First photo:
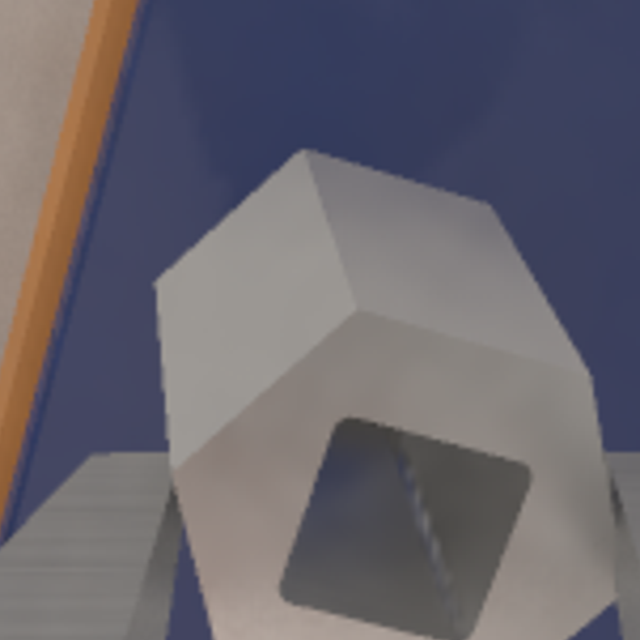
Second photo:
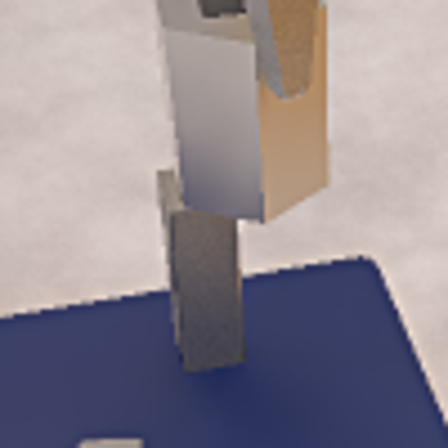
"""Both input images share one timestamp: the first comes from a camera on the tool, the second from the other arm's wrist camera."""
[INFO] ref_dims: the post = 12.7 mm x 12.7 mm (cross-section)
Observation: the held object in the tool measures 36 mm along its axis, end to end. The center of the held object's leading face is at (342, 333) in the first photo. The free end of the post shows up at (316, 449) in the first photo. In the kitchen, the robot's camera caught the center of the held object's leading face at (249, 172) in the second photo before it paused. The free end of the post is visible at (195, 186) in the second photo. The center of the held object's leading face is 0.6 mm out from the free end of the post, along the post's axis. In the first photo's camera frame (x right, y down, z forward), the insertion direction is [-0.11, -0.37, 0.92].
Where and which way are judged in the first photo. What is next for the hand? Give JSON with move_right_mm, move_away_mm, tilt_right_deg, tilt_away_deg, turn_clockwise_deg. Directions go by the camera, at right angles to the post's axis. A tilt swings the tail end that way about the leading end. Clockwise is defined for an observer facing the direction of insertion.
{"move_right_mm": -4.0, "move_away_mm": 9.3, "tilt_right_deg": -1, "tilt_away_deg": -2, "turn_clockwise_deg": -1}
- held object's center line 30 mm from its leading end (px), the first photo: (391, 491)
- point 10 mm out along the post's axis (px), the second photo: (191, 139)
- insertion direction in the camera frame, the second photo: [0.01, 0.67, 0.74]
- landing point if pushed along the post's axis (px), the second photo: (249, 174)
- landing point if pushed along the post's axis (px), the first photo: (342, 330)
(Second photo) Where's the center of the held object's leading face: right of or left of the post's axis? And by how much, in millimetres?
right, 10 mm
